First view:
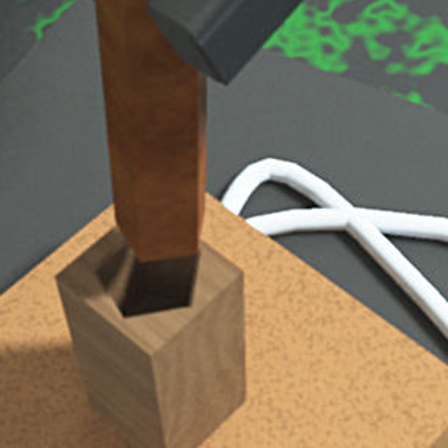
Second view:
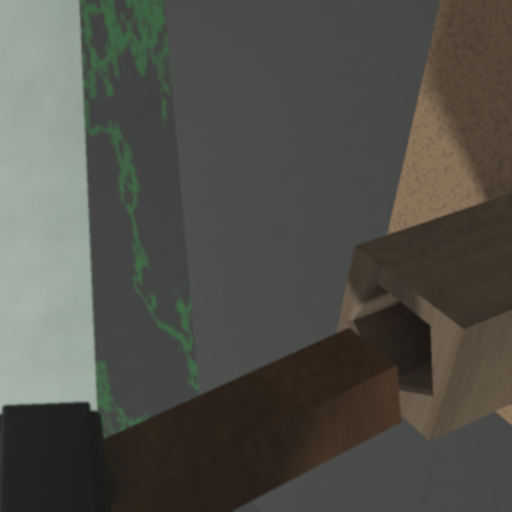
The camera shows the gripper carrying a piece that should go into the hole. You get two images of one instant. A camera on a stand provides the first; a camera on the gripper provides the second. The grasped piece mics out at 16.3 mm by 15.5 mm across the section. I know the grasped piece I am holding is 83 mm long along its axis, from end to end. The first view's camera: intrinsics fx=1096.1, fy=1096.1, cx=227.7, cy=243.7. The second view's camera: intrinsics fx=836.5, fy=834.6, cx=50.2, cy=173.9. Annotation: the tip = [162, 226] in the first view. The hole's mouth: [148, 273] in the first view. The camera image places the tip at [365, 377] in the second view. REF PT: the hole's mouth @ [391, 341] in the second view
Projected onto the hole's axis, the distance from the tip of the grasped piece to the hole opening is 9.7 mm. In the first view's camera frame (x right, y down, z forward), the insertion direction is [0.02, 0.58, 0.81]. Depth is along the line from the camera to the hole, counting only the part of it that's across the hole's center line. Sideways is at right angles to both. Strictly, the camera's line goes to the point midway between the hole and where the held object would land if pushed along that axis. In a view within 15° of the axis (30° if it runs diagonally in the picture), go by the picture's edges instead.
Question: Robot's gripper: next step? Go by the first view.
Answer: Swing the piece's rear end 3° left, pivoting on its tip. Shift the piece 3.6 mm left and 2.8 mm to the near side. Then guide it straight in.
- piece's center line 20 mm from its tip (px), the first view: [160, 150]
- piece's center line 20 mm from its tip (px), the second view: [268, 424]
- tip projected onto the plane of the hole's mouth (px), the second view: [410, 358]
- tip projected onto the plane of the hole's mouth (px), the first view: [166, 258]
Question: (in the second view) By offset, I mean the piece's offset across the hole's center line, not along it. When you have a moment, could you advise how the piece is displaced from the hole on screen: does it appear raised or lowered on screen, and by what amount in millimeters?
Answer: Lowered, 3.7 mm
